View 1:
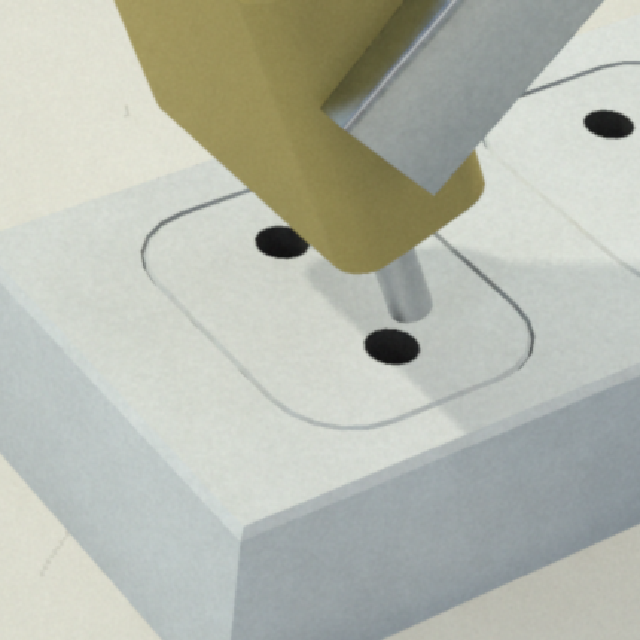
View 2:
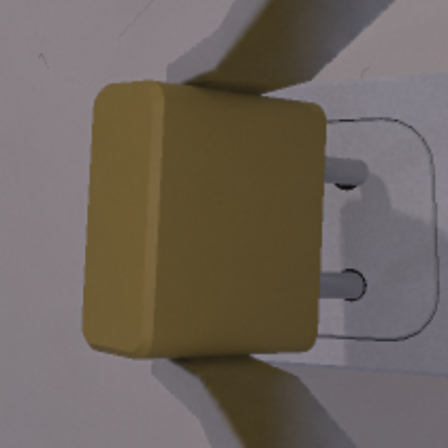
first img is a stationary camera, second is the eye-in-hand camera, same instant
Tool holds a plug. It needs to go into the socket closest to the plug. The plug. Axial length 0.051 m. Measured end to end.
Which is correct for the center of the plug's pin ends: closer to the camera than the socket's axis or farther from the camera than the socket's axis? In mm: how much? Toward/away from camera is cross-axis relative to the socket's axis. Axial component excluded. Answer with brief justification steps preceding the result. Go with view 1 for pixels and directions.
View 1: tip at (358, 262), socket at (335, 293)
View 2: tip at (358, 229), socket at (348, 229)
Let g be the gap along the axis, d the offset away from view 1's camera, and s the offset to the right in view 1
s ≈ 1.9 mm
In view 1 it looks 3.3 mm out along the axis: 0.79 g + 0.62 d = 3.3
In view 2 it looks -1.6 mm out along the axis: 0.36 g - 0.72 d - 0.59 s = -1.6
Solving: g = 2.6 mm, d = 2.0 mm
Answer: 2.0 mm farther

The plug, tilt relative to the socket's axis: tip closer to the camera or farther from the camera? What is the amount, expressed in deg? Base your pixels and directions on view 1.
10° farther

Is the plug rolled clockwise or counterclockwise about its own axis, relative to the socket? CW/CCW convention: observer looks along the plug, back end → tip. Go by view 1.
Clockwise
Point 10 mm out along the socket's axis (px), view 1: (345, 213)
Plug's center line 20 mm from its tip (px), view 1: (306, 118)
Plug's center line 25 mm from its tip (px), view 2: (249, 223)
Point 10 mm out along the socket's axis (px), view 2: (326, 233)
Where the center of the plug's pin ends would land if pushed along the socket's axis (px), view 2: (363, 227)
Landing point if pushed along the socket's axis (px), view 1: (356, 283)

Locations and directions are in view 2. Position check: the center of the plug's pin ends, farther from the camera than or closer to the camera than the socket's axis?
Closer

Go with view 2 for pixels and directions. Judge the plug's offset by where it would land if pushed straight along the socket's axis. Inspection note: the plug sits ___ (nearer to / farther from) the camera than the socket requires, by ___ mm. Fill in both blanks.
Nearer to, 2.7 mm

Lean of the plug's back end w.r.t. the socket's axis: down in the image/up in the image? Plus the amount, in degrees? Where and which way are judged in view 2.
9° up

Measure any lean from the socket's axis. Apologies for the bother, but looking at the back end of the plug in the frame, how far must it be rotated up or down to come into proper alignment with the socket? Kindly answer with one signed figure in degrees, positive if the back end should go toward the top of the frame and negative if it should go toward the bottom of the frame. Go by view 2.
-9°

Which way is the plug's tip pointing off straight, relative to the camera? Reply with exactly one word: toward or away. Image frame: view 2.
toward

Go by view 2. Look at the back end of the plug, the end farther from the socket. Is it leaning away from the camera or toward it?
Away
